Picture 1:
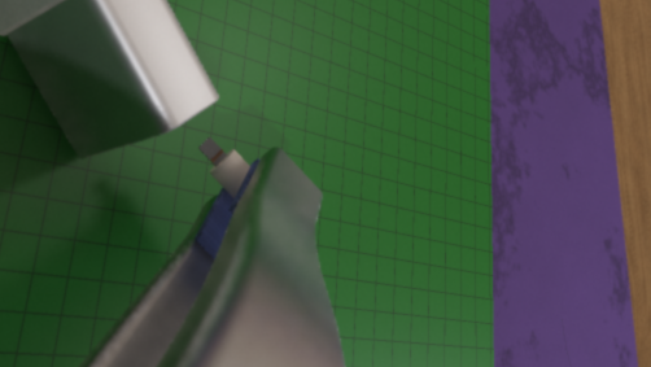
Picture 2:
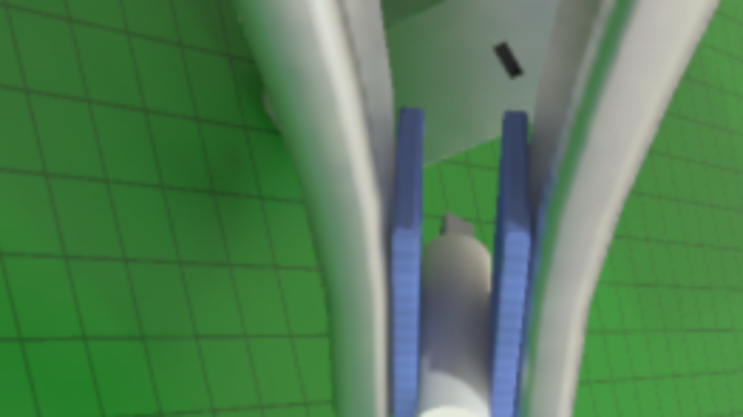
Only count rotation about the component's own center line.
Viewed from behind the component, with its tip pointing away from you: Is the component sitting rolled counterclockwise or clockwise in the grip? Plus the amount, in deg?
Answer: clockwise, 31 deg
